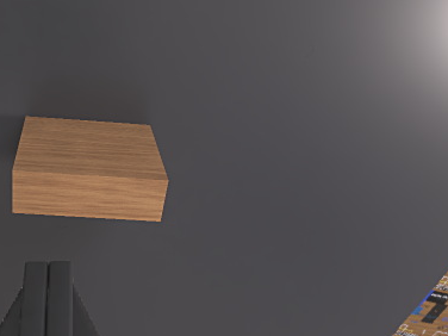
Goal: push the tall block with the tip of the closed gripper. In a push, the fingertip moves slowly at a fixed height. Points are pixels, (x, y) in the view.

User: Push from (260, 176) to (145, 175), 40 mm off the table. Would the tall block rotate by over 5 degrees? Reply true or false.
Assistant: false
